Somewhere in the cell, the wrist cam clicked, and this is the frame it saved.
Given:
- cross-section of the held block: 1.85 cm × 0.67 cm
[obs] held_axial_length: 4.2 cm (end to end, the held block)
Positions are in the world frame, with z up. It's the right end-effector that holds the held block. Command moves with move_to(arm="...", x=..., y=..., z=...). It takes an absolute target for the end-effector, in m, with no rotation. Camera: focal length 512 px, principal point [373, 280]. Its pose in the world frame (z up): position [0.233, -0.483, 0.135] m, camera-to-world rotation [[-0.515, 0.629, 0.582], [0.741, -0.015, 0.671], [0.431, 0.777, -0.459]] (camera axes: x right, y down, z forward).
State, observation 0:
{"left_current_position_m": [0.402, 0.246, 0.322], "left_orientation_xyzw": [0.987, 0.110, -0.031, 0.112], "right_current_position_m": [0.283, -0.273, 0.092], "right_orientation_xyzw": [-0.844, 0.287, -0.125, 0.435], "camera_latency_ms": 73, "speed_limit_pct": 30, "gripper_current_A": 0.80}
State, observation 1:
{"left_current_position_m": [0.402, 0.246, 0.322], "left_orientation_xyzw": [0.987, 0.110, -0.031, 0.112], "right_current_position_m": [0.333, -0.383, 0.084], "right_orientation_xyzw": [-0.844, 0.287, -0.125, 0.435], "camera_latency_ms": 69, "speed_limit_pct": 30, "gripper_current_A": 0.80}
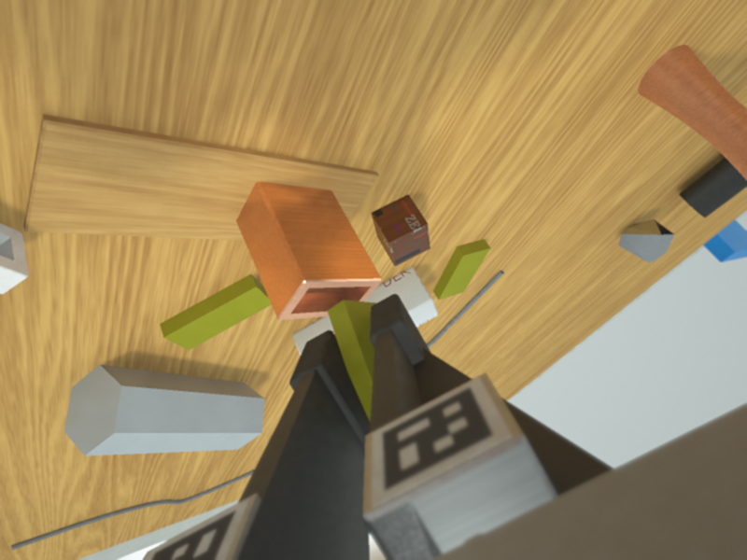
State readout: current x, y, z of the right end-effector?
[0.333, -0.383, 0.084]

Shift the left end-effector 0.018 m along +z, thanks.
move_to(arm="left", x=0.402, y=0.246, z=0.340)
